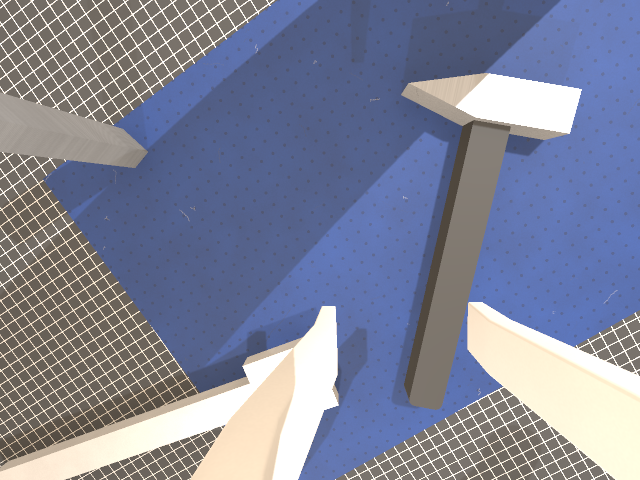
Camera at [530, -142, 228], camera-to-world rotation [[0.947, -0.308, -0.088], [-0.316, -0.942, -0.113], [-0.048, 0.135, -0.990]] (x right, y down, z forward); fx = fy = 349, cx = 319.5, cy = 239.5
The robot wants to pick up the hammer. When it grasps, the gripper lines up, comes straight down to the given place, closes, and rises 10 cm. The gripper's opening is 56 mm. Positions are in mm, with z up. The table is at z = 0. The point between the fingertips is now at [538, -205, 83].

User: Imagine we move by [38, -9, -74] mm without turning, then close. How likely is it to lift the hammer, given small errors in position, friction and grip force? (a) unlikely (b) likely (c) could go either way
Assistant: c
